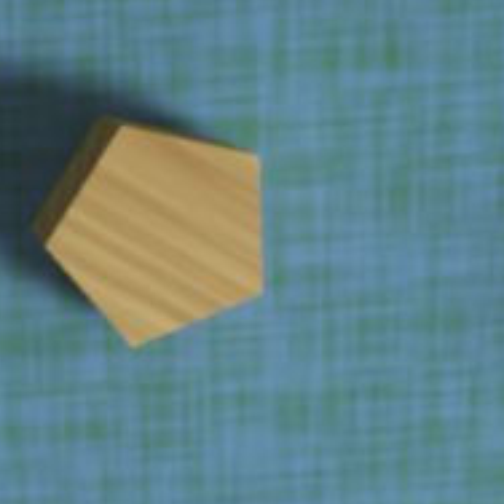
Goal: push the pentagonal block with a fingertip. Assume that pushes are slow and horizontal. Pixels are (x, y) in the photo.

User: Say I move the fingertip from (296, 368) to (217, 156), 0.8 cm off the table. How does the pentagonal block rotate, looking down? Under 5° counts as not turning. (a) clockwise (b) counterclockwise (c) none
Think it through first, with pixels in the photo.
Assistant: In the photo, it goes mostly up.
The center of mass is at (152, 225).
The push's line passes right of the center of mass.
Pushing up, right of the center of mass, turns it counterclockwise.
Answer: b
